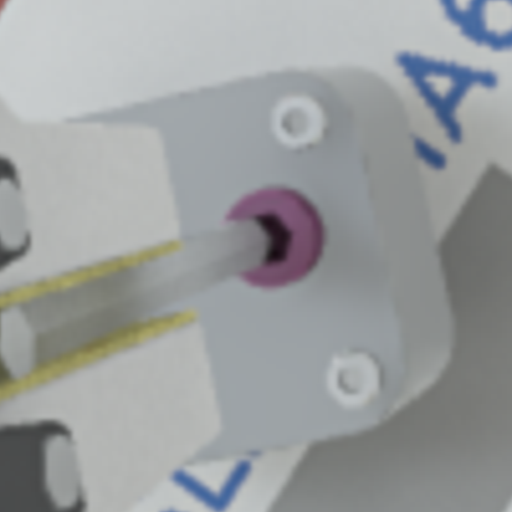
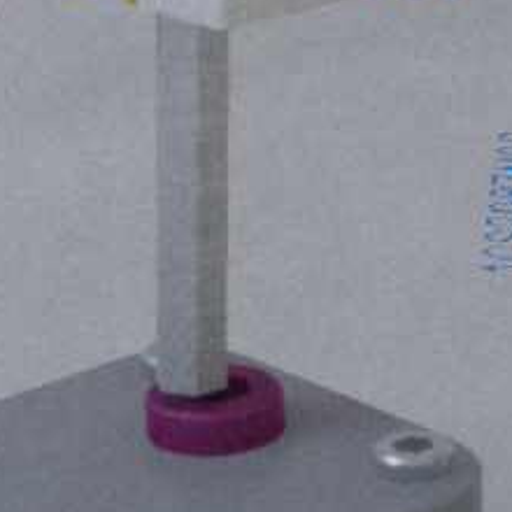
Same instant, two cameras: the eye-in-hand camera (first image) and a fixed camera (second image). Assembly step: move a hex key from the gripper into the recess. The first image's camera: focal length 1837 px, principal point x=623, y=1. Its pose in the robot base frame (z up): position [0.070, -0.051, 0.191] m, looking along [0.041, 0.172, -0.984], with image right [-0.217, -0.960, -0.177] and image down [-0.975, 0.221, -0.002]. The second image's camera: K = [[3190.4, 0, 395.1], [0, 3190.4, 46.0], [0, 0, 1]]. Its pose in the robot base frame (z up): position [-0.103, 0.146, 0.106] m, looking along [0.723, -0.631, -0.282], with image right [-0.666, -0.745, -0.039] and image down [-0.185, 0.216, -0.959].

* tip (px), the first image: x=245, y=243
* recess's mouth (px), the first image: x=266, y=239
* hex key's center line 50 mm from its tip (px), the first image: x=24, y=332
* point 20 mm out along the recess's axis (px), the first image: x=181, y=268
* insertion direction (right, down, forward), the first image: [0.18, 0.00, 0.98]
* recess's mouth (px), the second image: x=213, y=388
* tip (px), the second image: x=190, y=387
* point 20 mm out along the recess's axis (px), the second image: x=197, y=116
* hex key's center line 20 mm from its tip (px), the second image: x=192, y=110
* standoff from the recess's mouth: 0.6 mm
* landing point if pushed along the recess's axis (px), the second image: x=191, y=395
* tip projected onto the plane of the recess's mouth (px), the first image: x=247, y=242

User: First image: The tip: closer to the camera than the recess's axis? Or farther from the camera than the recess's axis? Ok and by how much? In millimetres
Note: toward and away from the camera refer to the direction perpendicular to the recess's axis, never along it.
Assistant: farther, 1.9 mm

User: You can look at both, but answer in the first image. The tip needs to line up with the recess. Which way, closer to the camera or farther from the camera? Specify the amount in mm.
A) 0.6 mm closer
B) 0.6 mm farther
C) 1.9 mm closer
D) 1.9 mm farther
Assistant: C

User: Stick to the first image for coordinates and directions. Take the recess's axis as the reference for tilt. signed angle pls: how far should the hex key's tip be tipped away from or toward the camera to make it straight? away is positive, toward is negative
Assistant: -4°

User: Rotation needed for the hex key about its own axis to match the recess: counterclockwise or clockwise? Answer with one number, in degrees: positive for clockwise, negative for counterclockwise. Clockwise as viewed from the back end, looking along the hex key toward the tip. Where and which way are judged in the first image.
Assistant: 0

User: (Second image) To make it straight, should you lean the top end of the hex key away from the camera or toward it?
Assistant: toward

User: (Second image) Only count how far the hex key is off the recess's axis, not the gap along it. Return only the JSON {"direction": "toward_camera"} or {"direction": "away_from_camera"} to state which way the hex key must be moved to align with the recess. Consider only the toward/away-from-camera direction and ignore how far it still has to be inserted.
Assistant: {"direction": "away_from_camera"}

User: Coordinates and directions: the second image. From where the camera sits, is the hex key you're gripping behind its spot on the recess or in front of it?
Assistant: In front
